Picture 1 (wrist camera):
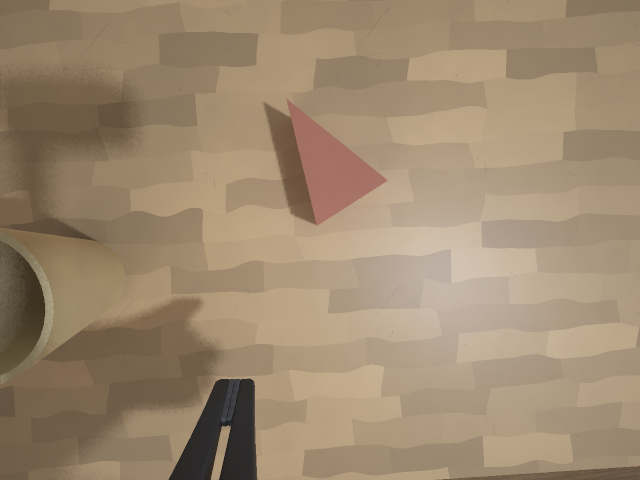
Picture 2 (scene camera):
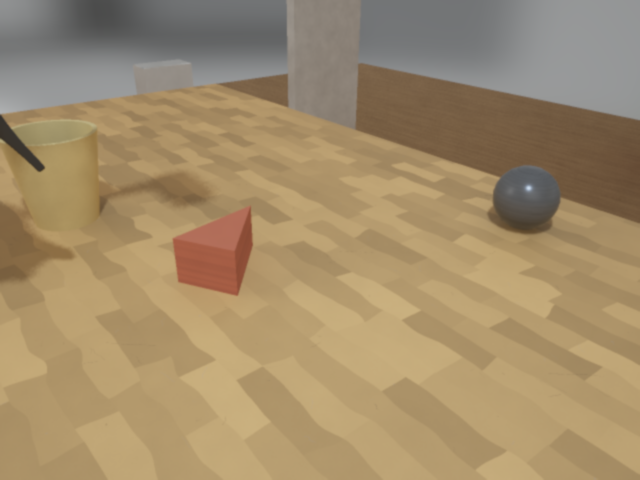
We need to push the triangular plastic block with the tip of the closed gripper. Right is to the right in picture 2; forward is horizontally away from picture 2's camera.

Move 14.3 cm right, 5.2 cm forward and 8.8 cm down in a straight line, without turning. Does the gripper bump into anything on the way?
Yes.
